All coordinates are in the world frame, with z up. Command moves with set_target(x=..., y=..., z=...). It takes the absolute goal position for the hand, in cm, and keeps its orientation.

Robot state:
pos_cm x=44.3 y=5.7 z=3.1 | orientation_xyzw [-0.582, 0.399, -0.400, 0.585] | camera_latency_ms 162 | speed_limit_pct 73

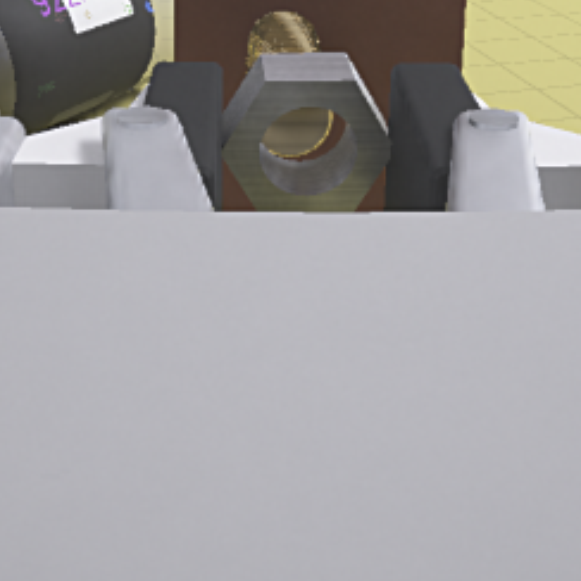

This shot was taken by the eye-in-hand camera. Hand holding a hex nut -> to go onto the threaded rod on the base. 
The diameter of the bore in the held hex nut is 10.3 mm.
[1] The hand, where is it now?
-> x=44.3 y=5.7 z=3.1
